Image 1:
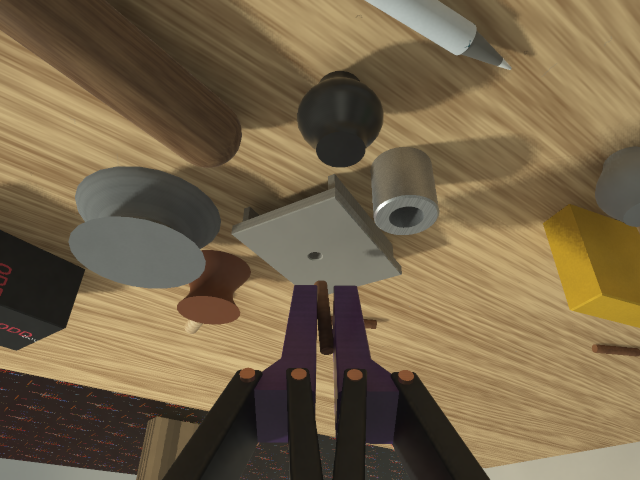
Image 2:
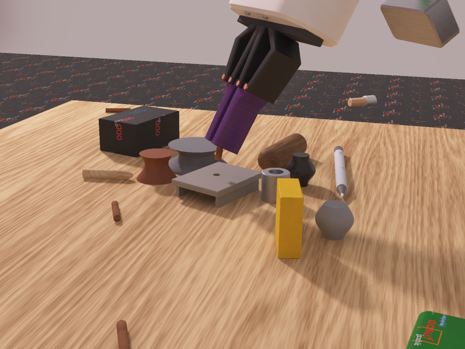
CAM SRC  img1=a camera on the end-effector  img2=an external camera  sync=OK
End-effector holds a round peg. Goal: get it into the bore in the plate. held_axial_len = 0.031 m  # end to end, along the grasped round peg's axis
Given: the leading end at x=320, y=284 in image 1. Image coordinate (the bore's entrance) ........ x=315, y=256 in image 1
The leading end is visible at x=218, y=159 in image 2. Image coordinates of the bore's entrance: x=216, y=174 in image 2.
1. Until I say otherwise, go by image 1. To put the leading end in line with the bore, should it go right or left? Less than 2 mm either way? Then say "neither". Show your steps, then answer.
Leading end at x=320, y=284, bore at x=315, y=256
Gap along the axis ≈ 13.8 mm
Pushed straight in, it lands at x=320, y=256
Its miss has a component of 5.7 px right
Scale that way ≈ 2.31 px/mm
Offset = 5.7 / 2.31 = 2.5 mm
=> Left
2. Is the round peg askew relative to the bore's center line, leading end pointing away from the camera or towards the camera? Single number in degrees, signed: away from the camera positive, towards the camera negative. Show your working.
Leading end at x=320, y=284
30 mm back along its center line: x=327, y=348
If it were straight, that would be at x=319, y=352
The difference has a component of 3.9 px towards the camera
At about 1.03 px/mm, that's 3.9 / 1.03 = 3.8 mm
Its rear end leans asin(3.8 / 30) = 7° that way, so its leading end points away from the camera
=> 7
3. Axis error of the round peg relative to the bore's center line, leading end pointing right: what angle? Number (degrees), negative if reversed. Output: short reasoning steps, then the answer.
Leading end at x=320, y=284
30 mm back along its center line: x=327, y=348
If it were straight, that would be at x=319, y=352
The difference has a component of 7.1 px right
At about 2.64 px/mm, that's 7.1 / 2.64 = 2.7 mm
Its rear end leans asin(2.7 / 30) = 5° that way, so its leading end points left
=> -5
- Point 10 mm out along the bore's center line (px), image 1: x=314, y=276
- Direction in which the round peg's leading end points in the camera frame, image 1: [-0.08, -0.74, 0.67]
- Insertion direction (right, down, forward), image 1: [0.01, -0.82, 0.57]
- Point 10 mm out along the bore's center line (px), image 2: x=216, y=163
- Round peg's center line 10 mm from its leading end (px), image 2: x=219, y=148
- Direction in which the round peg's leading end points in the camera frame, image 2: [-0.17, 0.92, 0.34]
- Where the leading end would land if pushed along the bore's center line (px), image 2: x=217, y=175
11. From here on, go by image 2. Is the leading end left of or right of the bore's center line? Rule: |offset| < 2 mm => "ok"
ok
